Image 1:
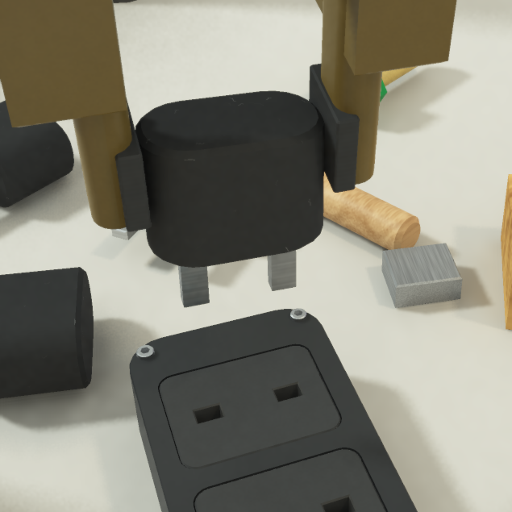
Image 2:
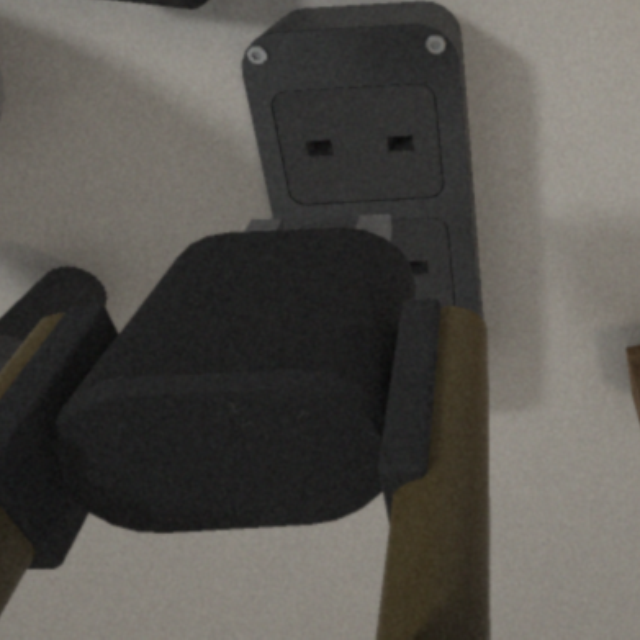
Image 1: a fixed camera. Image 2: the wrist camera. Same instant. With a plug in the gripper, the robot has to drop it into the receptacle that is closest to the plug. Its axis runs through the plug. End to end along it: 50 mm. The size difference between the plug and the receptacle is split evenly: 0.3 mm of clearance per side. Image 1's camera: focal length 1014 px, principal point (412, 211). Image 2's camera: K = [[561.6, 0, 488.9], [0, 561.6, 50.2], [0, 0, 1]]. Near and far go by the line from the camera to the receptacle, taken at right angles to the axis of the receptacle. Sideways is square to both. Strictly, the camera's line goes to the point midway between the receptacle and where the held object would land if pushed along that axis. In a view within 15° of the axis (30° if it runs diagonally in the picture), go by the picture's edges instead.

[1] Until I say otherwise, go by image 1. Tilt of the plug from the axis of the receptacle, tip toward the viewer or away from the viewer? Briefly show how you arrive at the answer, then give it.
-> Tip at (239, 293)
30 mm back along its center line: (234, 193)
If it were straight, that would be at (232, 195)
The difference has a component of 2.5 px away from the viewer
At about 2.47 px/mm, that's 2.5 / 2.47 = 1.0 mm
Its back end leans asin(1.0 / 30) = 2° that way, so its tip points toward the viewer
=> Toward
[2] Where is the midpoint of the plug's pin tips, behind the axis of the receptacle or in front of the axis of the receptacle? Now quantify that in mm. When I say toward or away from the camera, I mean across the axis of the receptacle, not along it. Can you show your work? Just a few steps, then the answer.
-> Image 1: tip at (239, 293), receptacle at (248, 402)
Image 2: tip at (322, 223), receptacle at (360, 146)
Let g be the gap along the axis, d the offset away from image 1's camera, and s the offset to the right in image 1
s ≈ -0.4 mm
In image 1 it looks 26.9 mm out along the axis: 0.69 g + 0.73 d = 26.9
In image 2 it looks 17.2 mm out along the axis: 0.51 g - 0.83 d - 0.22 s = 17.2
Solving: g = 36.8 mm, d = 2.0 mm
=> Behind, 2.0 mm
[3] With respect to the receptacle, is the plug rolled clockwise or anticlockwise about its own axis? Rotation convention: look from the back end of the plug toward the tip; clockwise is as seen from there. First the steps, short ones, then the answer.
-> Across its tip, its midline runs from (182, 304) to (294, 283)
Matched to the receptacle, that would run from (182, 305) to (293, 282)
So it's rolled about 2° clockwise
=> Clockwise
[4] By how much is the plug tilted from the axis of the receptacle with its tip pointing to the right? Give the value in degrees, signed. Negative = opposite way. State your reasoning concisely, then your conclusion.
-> Tip at (239, 293)
30 mm back along its center line: (234, 193)
If it were straight, that would be at (232, 195)
The difference has a component of 2.6 px to the right
At about 4.35 px/mm, that's 2.6 / 4.35 = 0.6 mm
Its back end leans asin(0.6 / 30) = 1° that way, so its tip points to the left
=> -1
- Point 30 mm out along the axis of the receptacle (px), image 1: (242, 319)
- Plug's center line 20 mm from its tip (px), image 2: (294, 292)
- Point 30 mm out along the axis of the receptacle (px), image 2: (332, 212)
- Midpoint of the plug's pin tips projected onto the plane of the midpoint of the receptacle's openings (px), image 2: (359, 139)
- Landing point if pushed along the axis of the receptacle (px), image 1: (247, 396)
